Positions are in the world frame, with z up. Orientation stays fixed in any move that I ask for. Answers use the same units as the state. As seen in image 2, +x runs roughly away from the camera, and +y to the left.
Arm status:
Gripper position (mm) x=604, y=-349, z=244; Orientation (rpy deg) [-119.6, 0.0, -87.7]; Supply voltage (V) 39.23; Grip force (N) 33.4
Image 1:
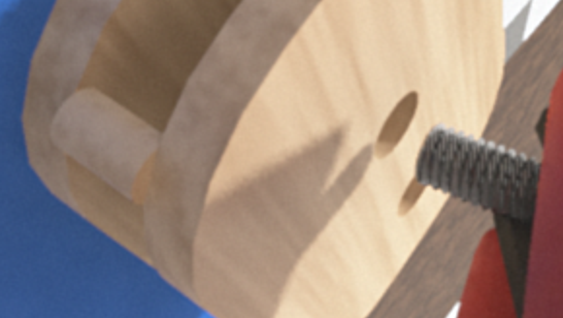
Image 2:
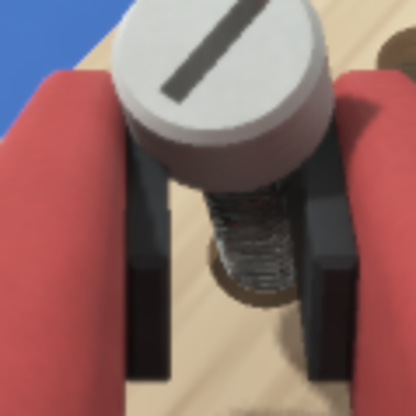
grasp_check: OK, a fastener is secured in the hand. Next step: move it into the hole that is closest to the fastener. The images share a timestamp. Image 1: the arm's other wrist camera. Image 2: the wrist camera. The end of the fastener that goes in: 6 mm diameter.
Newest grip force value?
33.4 N
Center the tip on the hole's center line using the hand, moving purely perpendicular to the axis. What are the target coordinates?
x=606, y=-349, z=244
